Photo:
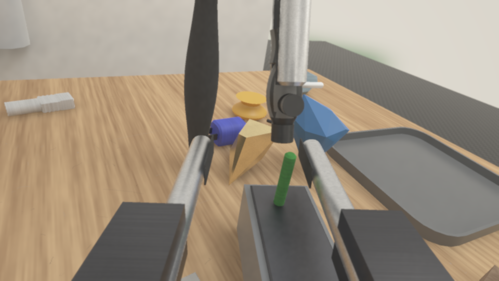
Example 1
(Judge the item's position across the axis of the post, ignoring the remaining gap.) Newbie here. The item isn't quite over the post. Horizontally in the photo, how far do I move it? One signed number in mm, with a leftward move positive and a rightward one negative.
-5.9 mm
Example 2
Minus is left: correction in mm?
5.9 mm
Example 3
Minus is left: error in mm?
-5.9 mm
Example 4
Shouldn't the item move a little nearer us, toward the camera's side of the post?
No
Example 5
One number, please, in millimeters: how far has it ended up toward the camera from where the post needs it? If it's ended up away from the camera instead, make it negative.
+7.1 mm
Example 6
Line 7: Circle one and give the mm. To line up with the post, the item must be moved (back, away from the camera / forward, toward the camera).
Back, away from the camera, 7.1 mm
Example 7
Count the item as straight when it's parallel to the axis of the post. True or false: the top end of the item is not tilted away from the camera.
False
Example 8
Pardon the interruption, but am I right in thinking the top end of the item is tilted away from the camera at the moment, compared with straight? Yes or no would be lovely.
Yes
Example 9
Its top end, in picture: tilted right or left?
left
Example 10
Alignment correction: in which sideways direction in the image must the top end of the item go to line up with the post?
Right
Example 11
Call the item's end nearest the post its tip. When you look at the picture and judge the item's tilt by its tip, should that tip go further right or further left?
The tip should go further left.
